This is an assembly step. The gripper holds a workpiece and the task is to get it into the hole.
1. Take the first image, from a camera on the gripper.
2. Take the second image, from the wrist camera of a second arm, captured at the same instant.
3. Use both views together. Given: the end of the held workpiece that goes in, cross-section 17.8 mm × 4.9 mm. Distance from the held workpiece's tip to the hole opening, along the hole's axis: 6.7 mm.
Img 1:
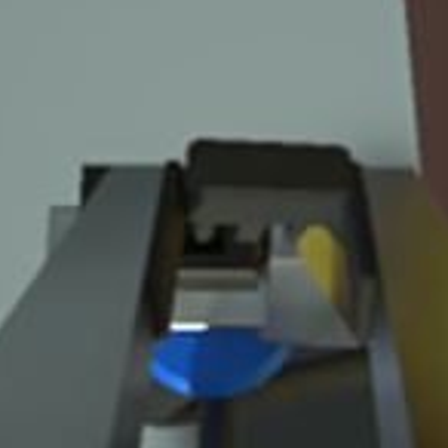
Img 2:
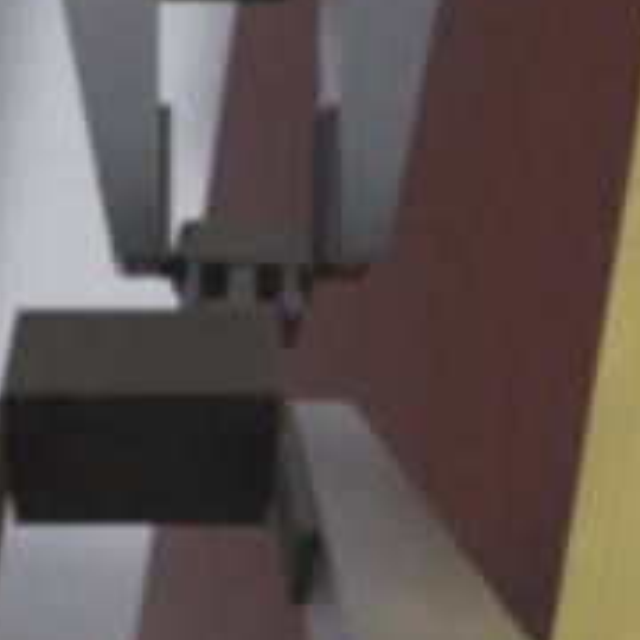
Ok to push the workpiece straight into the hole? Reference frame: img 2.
Not yet. Swing the workpiece's rear end 6° to the left and 4° nearer to the camera, pivoting on its tip. Move the workpiece 12.8 mm to the left and 2.0 mm nearer to the camera. Then slide it straight in.
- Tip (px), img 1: [246, 227]
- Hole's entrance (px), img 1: [171, 237]
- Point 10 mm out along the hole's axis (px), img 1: [165, 226]
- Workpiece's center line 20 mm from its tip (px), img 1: [260, 192]
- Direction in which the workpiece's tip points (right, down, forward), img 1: [-0.14, 0.26, 0.96]
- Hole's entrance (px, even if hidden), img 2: [144, 348]
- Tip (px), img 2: [238, 327]
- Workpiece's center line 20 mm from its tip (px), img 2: [242, 270]
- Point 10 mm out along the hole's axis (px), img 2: [144, 311]
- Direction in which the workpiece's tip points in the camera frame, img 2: [-0.12, 0.57, -0.81]
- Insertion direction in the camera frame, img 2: [0.00, 0.62, -0.79]
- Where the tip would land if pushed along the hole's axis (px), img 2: [242, 352]
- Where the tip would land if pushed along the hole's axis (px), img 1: [247, 235]

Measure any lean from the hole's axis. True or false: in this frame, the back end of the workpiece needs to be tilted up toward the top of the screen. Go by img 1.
False

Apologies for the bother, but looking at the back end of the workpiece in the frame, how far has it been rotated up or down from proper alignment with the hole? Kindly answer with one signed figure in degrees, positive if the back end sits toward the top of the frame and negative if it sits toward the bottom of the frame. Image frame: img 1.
+3°

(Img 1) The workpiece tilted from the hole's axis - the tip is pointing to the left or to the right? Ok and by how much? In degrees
7° left

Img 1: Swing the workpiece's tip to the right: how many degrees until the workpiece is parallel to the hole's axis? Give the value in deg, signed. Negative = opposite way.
7
